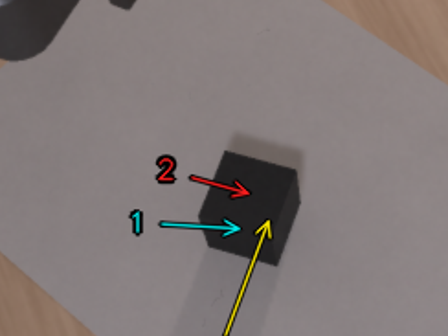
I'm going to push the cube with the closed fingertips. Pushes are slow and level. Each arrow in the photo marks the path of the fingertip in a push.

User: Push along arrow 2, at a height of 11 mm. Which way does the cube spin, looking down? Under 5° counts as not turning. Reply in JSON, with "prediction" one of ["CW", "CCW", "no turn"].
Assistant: {"prediction": "CW"}
